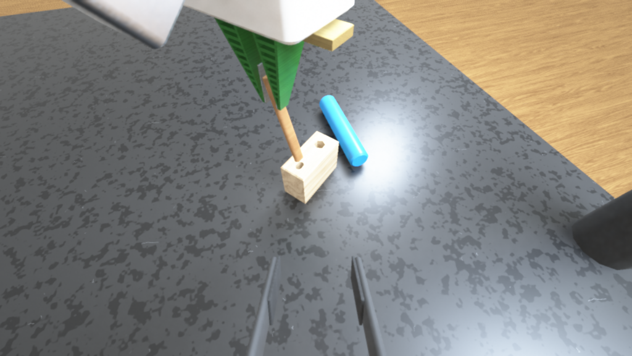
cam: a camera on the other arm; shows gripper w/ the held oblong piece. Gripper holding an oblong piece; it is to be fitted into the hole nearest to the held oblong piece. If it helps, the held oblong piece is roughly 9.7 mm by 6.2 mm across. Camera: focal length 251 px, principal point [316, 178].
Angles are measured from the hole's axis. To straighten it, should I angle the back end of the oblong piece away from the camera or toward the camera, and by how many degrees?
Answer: Toward the camera, 9.4 degrees

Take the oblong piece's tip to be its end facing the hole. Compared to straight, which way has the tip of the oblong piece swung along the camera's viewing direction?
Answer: Toward the camera

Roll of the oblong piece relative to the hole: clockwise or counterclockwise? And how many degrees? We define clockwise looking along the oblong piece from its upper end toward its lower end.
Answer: Unclear from this view: somewhere between 27.0° clockwise and 3.0° counterclockwise. A closer look or another angle would help.

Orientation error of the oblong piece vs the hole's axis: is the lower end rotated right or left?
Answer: Right

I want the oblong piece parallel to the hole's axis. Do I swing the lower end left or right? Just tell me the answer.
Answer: Left

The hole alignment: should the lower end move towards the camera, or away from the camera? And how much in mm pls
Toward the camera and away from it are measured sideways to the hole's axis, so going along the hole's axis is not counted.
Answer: 0 mm

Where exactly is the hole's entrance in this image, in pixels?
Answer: [299, 165]

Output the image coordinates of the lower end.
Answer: [299, 159]

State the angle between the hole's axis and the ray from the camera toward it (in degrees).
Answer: 38.6°

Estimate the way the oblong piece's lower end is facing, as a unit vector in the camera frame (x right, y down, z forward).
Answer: [0.22, 0.67, 0.70]

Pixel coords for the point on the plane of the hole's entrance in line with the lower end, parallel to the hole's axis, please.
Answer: [299, 165]
